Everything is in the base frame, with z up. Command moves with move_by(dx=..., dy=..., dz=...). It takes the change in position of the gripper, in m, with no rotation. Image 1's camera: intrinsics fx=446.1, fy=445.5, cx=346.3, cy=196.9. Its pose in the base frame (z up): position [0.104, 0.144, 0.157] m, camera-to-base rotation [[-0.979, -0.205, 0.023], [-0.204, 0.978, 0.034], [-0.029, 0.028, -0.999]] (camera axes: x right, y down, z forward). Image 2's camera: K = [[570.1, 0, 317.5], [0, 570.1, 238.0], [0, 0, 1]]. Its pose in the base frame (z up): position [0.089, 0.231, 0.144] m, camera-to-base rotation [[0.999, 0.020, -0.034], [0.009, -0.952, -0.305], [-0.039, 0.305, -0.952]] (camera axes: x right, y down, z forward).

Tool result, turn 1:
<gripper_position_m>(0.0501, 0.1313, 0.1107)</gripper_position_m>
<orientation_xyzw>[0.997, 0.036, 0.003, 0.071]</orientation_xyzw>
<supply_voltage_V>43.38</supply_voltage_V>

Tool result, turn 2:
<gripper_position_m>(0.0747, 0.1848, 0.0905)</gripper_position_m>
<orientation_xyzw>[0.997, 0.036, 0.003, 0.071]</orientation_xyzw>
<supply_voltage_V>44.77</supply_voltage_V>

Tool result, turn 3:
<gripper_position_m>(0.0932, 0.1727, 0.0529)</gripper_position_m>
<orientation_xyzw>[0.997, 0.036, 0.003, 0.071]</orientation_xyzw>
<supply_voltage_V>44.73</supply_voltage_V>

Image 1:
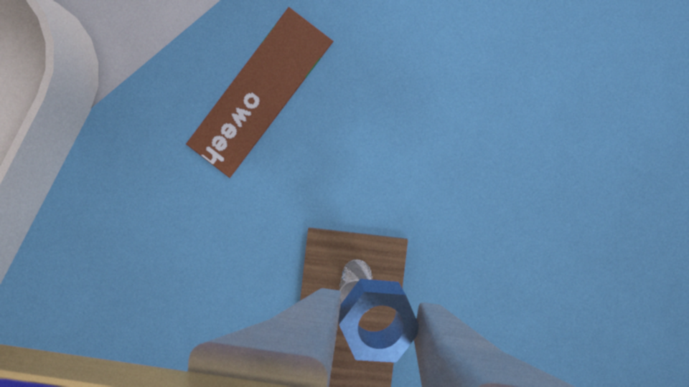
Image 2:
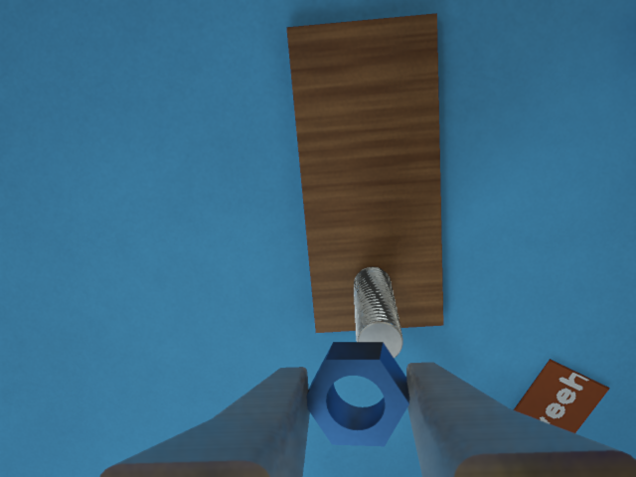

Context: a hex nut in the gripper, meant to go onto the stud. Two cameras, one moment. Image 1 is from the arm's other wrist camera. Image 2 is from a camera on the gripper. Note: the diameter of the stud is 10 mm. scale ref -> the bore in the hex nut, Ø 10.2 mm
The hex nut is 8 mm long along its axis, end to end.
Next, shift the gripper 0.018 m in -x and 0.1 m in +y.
move_by(dx=-0.0180, dy=0.1000, dz=0.0000)
